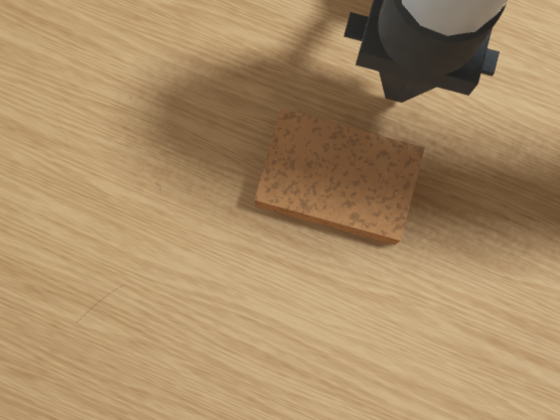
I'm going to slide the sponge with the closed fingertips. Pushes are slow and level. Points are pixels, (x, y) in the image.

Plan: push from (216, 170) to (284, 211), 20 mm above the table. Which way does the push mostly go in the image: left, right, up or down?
right

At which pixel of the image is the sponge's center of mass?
(338, 177)

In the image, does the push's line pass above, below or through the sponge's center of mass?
Below it

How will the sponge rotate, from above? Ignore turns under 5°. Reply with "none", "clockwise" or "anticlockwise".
anticlockwise
